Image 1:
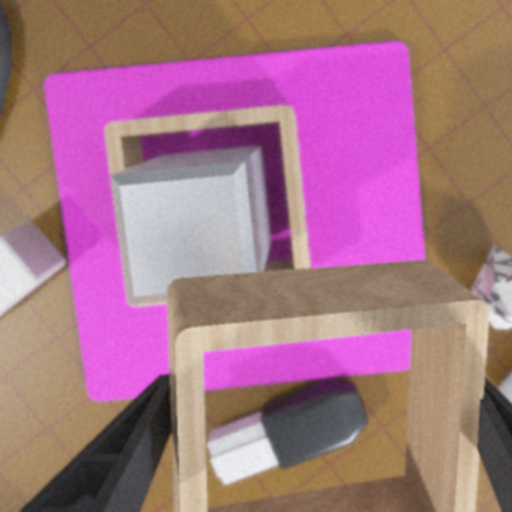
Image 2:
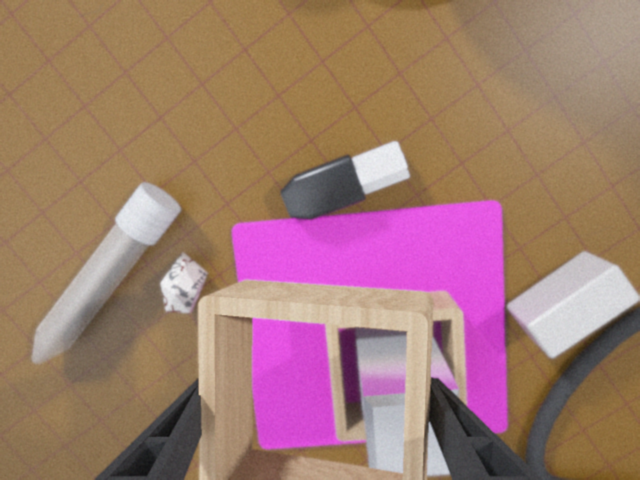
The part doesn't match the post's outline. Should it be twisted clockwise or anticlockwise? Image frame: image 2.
anticlockwise

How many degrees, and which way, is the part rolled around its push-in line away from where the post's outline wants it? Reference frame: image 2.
5° clockwise.

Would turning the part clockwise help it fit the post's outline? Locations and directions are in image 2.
No.

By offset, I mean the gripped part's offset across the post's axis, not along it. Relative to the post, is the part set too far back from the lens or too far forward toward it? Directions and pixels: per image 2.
Too far forward toward the lens, 25.8 mm.

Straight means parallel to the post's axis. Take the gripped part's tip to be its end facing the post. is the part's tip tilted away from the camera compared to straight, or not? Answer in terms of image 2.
yes

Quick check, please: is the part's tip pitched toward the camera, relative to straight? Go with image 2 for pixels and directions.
No

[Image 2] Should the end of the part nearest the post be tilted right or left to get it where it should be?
left

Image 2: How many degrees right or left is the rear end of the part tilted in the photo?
13° left.

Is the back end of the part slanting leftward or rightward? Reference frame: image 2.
It slants leftward.

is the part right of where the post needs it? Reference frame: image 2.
no

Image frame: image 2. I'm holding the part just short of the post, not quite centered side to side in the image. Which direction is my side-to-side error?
Leftward.
